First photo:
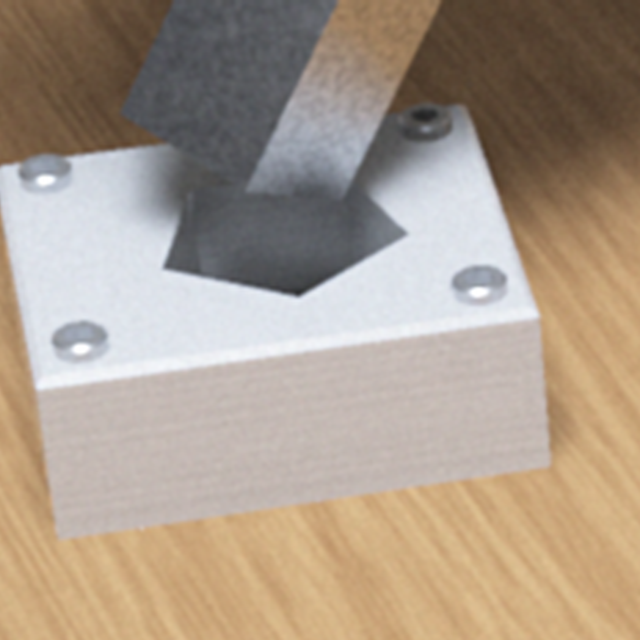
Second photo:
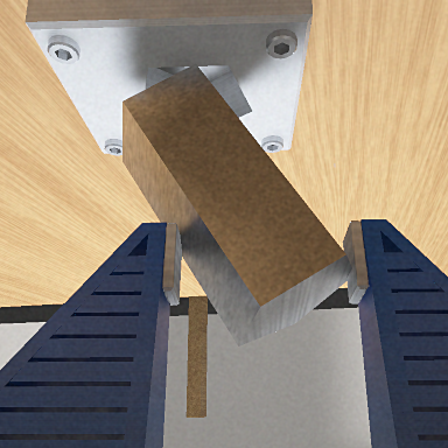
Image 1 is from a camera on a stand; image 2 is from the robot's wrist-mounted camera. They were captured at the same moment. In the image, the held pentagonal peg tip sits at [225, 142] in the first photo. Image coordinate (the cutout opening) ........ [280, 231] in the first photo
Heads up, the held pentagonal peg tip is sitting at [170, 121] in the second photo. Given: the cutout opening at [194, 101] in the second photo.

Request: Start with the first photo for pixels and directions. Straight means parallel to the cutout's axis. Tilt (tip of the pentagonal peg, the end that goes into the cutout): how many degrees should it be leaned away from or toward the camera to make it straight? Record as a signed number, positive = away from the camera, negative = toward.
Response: 11°
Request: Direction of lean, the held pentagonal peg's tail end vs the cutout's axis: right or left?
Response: Right
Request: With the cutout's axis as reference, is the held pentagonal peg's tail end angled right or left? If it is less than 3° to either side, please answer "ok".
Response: Right
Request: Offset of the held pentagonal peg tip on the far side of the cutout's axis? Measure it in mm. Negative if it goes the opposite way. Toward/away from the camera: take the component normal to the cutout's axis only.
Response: 5
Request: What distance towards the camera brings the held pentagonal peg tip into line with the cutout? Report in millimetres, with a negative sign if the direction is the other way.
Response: 5
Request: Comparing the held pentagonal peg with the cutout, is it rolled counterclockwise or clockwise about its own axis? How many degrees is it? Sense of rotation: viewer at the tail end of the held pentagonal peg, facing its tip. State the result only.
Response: 0°
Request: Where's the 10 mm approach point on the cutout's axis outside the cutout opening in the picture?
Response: [272, 153]
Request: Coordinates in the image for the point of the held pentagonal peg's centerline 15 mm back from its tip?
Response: [283, 25]
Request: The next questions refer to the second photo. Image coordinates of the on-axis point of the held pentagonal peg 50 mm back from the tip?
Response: [298, 301]
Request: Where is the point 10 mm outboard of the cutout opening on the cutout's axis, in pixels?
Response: [193, 138]
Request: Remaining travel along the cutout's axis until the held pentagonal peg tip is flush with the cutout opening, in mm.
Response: 9 mm
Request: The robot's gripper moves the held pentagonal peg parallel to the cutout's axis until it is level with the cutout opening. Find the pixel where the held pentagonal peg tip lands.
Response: [172, 86]
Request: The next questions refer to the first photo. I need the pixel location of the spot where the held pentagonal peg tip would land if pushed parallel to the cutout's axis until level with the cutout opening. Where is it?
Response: [233, 212]
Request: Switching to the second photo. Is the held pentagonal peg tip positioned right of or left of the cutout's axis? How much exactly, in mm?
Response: Left, 5 mm
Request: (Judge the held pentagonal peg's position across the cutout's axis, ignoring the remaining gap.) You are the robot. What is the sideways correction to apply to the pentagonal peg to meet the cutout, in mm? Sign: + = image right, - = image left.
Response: +5 mm
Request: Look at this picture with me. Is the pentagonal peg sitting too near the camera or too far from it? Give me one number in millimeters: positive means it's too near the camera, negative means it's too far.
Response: +5 mm
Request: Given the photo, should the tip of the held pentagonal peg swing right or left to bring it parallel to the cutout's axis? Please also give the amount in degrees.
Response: Right, 30°
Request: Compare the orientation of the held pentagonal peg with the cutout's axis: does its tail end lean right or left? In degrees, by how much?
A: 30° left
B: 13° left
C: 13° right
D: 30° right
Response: D
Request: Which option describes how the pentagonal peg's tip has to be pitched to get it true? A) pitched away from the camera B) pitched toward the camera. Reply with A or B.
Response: B
